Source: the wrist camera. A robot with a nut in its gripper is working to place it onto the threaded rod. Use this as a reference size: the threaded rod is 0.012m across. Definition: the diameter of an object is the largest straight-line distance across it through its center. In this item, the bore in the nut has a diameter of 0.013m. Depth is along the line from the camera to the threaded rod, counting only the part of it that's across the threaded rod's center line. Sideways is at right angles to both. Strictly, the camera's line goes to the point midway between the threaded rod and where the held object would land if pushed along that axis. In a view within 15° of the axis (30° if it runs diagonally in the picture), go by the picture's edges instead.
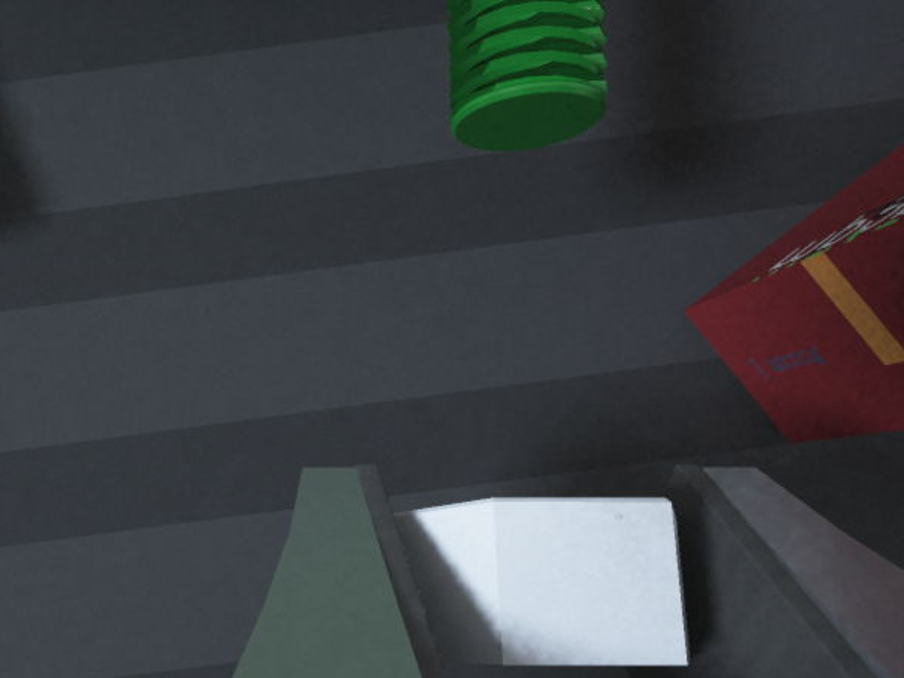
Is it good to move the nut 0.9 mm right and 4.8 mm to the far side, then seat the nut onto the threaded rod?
No. Tilt the nut's rear end 2° left and 7° to the far side, pivoting on its leading end. Then make that move, and guide it straight on.
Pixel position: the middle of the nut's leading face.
[523, 516]
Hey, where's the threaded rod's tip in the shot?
[526, 124]
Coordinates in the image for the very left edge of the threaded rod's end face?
[451, 135]
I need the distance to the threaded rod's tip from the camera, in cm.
8.2 cm
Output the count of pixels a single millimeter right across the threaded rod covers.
13.7
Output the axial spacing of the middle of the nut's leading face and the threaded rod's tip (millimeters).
31.1 mm
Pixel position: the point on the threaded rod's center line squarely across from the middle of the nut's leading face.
[536, 516]
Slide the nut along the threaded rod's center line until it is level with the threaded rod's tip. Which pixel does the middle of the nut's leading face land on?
[513, 100]
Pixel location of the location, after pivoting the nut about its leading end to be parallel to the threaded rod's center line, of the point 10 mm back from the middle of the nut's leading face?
[526, 655]
